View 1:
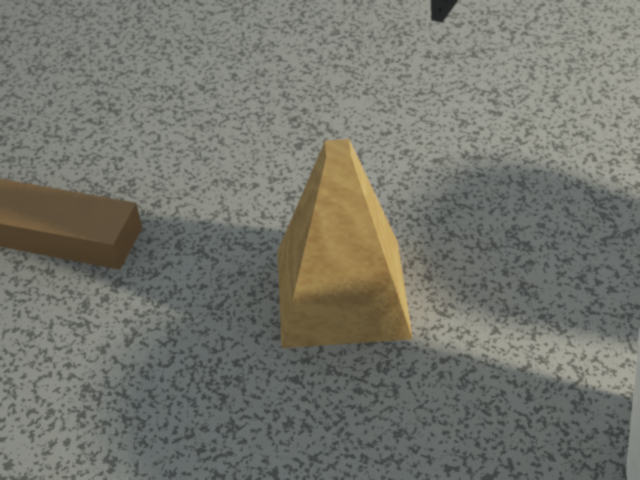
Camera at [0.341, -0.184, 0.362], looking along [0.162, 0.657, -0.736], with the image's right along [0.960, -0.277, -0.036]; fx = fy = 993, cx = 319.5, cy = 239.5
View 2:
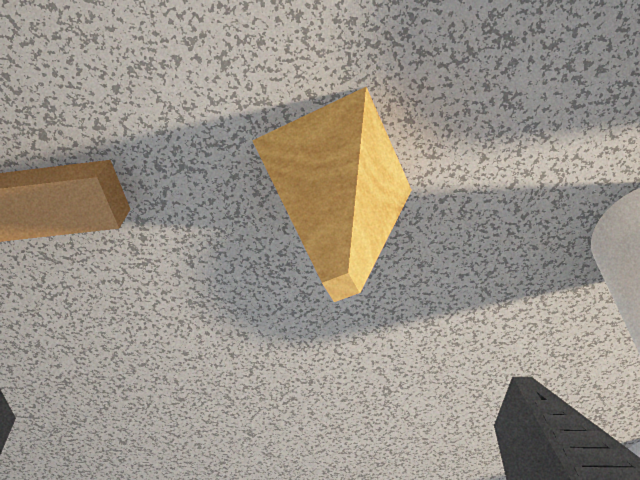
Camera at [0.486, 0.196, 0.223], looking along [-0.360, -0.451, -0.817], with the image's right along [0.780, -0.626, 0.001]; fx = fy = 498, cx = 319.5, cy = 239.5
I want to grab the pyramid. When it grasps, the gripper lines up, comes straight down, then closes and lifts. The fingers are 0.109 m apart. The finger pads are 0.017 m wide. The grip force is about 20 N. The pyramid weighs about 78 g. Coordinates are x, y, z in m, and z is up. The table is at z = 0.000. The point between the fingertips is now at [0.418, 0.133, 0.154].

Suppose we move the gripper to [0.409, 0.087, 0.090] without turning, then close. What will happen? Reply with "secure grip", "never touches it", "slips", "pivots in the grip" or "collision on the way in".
never touches it
